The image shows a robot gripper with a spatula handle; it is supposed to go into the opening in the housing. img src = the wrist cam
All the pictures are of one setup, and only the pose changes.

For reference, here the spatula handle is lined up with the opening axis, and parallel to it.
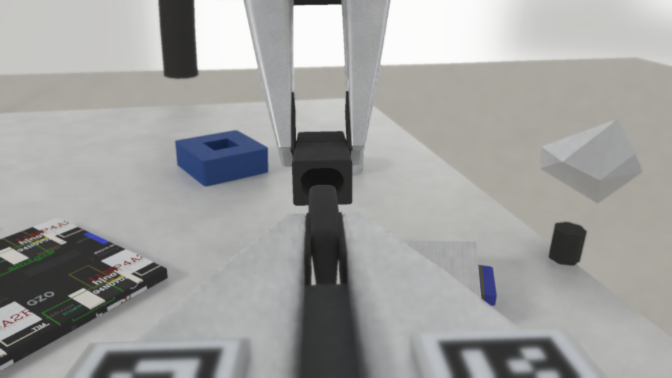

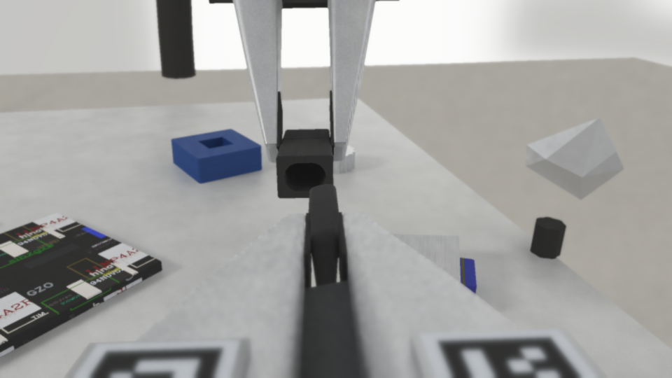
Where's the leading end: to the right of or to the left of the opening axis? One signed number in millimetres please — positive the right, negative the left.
6.5
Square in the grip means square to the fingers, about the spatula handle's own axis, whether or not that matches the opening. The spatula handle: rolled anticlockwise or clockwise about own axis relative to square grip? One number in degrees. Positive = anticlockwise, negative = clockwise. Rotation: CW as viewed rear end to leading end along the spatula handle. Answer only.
10
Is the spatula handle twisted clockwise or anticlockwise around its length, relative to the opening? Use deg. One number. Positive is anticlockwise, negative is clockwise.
10
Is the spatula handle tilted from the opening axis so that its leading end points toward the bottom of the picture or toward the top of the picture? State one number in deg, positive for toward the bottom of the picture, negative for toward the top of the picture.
0
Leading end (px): (322, 188)
